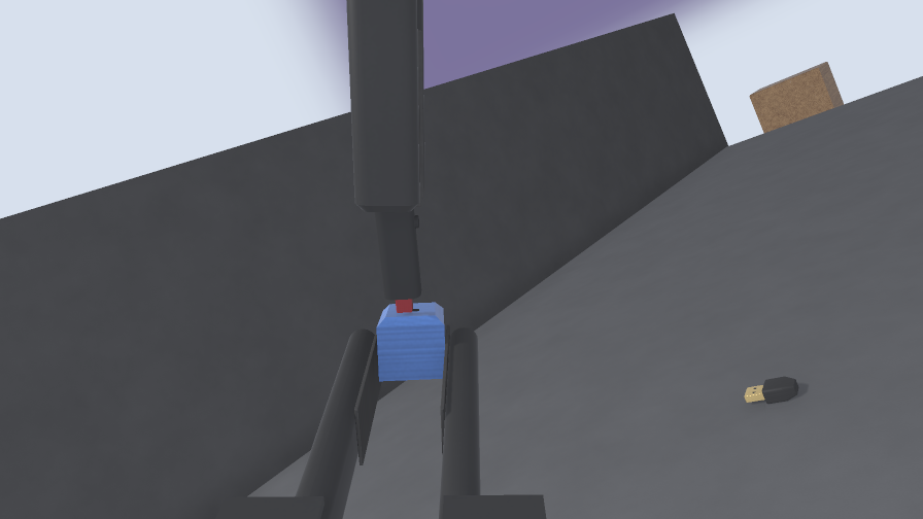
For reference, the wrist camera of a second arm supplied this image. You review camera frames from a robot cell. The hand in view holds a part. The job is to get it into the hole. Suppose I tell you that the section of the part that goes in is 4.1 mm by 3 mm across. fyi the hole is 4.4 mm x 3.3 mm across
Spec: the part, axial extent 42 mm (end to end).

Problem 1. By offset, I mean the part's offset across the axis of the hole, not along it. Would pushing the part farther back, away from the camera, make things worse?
No
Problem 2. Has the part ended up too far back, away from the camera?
No
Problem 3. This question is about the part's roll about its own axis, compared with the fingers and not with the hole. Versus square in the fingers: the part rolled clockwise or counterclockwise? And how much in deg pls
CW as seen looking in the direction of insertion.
Hard to tell from this view: probably between 16 deg clockwise and 14 deg counterclockwise. I'd look again from closer, or from another side.
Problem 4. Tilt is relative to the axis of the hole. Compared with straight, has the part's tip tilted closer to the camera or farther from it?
Farther from the camera.
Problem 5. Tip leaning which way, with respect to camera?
Away from the camera.
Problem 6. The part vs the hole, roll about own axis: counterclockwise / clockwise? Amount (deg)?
Unclear from this view: somewhere between 22 deg clockwise and 8 deg counterclockwise. A closer look or another angle would help.
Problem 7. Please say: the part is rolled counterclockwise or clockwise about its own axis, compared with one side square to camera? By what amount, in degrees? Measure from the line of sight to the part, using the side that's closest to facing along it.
Unclear from this view: probably between 34 deg clockwise and 3 deg clockwise. I'd look again from closer, or from another side.
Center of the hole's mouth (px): (411, 310)
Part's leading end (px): (404, 310)
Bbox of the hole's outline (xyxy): [402, 308, 419, 311]
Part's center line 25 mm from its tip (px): (395, 218)
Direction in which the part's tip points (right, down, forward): [0.06, 0.92, 0.40]
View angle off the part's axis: 63 deg
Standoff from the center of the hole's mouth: 1.1 mm
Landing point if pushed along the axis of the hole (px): (405, 314)
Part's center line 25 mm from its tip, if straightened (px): (400, 213)
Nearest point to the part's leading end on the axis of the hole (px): (410, 306)
